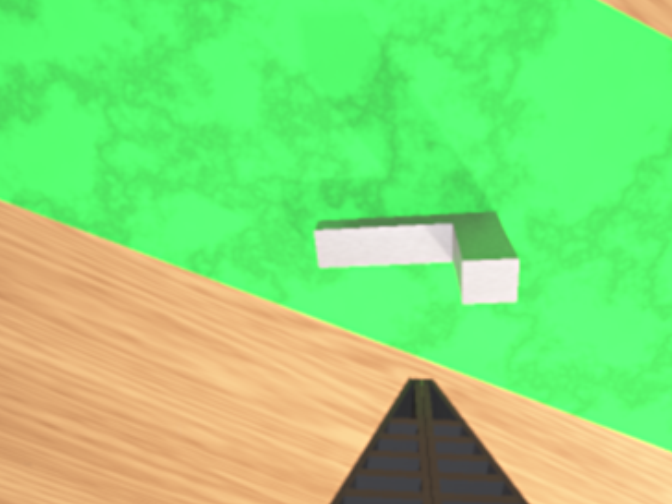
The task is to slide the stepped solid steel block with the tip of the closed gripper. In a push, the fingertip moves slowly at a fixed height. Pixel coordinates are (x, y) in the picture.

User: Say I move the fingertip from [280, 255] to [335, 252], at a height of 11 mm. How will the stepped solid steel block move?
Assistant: It slides along with almost no turn.
